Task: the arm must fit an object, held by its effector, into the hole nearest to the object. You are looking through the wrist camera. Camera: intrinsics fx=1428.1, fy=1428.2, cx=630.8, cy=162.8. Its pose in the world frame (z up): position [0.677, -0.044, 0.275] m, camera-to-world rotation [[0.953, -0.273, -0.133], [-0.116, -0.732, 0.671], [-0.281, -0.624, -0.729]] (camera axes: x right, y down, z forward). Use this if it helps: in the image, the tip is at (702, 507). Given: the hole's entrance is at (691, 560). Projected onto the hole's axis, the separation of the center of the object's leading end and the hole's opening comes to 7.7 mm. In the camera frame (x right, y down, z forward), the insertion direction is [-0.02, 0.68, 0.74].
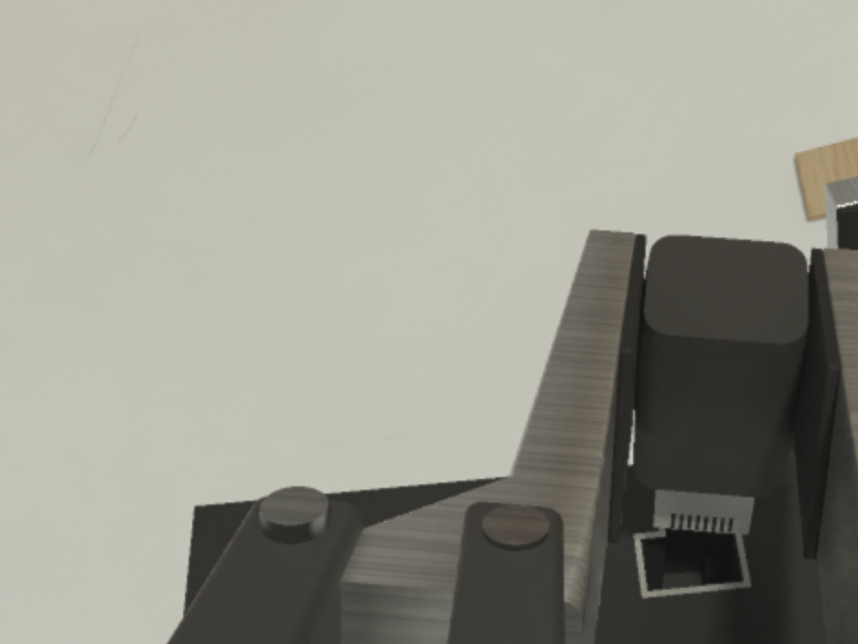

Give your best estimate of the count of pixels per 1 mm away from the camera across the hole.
7.3
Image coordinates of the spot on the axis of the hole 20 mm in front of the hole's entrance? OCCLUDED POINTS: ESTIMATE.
(699, 478)
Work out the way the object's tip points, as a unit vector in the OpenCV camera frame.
[-0.02, 0.67, 0.74]
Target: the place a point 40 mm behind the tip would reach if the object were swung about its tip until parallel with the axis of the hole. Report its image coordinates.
(722, 313)
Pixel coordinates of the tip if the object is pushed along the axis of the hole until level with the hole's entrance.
(698, 537)
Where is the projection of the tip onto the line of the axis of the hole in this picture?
(694, 530)
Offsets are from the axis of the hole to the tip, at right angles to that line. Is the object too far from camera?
Yes
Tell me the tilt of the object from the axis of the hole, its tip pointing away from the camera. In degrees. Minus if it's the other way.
1
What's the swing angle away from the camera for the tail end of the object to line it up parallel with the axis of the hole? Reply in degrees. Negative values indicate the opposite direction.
1
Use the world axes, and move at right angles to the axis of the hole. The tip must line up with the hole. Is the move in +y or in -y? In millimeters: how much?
-y, 3 mm
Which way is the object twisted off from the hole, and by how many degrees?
Clockwise, 11°
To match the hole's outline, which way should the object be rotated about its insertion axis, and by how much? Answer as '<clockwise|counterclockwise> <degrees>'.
counterclockwise 11
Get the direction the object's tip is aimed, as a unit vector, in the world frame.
[-0.30, 0.01, -0.95]
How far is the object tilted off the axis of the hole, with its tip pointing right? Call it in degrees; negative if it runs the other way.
0
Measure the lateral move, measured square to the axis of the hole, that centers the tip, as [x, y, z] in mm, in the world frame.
[-1.3, -3.0, 0.4]
